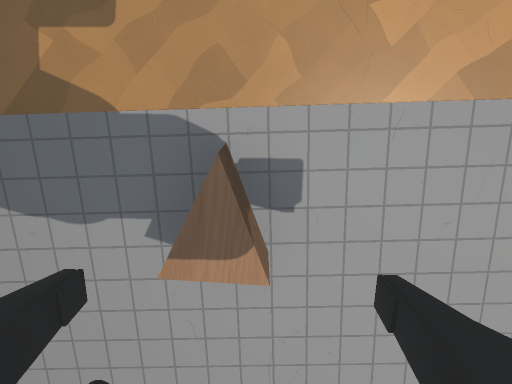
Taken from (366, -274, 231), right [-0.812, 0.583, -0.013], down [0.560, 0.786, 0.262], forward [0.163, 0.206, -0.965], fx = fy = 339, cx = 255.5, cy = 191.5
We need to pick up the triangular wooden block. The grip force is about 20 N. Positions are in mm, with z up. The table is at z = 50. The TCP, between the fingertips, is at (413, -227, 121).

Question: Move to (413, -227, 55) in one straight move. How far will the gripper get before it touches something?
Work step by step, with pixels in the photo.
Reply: Path of the gripper's tip: (230, 287) to (240, 223)
Height above the table: 71 mm to 5 mm
Nothing is in the way.
Answer: All the way

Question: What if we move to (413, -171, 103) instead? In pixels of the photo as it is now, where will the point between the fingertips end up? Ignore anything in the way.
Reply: (308, 357)

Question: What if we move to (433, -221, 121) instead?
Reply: (195, 326)

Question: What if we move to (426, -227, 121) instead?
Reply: (202, 305)

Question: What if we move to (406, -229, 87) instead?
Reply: (245, 237)

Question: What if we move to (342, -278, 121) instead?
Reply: (315, 41)

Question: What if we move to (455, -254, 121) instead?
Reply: (92, 293)

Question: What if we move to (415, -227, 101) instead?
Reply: (229, 265)
